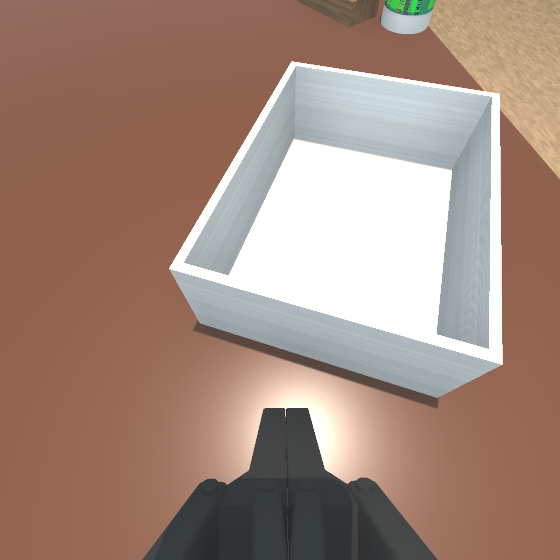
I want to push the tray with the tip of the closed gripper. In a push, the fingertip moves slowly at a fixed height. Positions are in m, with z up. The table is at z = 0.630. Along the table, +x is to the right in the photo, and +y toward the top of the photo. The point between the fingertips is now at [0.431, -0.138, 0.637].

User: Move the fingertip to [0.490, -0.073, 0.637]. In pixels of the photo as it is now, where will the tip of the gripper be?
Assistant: [401, 292]

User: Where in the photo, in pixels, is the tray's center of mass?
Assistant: [351, 215]

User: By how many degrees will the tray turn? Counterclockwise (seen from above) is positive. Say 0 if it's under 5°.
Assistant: 23
